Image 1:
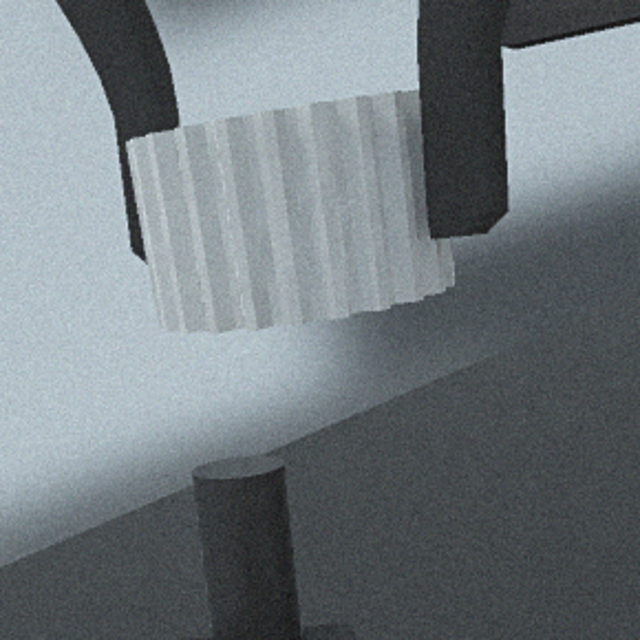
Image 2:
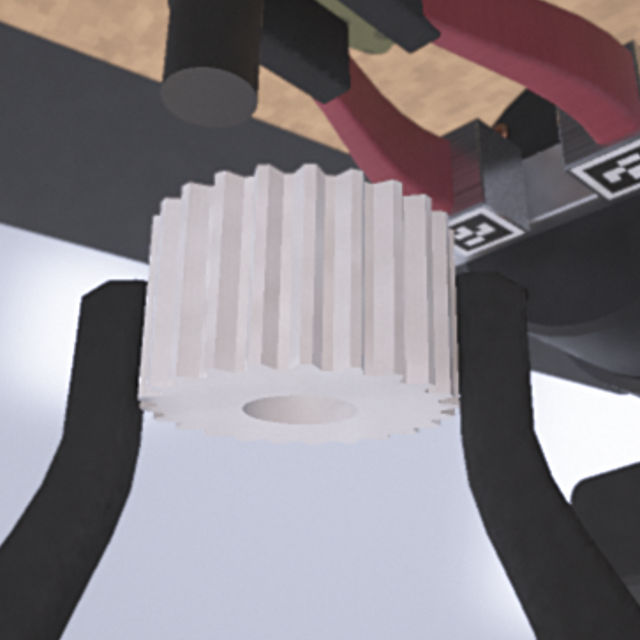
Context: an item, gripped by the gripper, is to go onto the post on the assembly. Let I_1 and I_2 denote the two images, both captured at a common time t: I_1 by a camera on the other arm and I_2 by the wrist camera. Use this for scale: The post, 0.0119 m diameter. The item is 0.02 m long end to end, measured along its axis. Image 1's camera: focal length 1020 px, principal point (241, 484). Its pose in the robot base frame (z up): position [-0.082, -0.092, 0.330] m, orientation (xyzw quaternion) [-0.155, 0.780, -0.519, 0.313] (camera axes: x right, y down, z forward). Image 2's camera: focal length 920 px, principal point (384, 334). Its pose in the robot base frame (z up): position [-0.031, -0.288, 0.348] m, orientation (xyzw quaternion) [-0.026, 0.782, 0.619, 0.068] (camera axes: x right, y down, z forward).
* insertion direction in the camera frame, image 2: [-0.01, -0.92, 0.39]
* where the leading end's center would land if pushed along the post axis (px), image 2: (309, 95)
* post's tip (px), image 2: (209, 98)
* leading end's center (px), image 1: (305, 302)
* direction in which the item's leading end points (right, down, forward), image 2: [0.00, -0.94, 0.33]
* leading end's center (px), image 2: (305, 238)
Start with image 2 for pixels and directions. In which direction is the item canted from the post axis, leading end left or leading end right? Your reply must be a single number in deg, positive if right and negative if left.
0
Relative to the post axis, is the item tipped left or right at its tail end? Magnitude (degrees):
0°
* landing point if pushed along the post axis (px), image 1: (320, 471)
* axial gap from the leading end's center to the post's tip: 20.1 mm
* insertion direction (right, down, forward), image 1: [0.11, 0.97, 0.24]
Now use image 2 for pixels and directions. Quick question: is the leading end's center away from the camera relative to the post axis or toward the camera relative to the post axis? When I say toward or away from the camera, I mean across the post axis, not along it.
toward
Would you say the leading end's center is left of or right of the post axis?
right
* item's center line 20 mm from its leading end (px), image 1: (279, 120)
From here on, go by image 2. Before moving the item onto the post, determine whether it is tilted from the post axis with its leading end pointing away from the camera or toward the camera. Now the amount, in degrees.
toward, 4°
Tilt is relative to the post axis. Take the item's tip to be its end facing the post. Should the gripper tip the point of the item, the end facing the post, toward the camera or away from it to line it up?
Away from it
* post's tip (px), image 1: (237, 467)
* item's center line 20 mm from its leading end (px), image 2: (300, 407)
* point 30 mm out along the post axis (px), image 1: (210, 224)
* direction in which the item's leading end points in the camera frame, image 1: [0.16, 0.95, 0.29]
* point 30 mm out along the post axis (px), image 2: (191, 320)
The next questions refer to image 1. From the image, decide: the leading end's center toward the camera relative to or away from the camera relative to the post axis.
toward
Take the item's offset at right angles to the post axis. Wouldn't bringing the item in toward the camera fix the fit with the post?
No
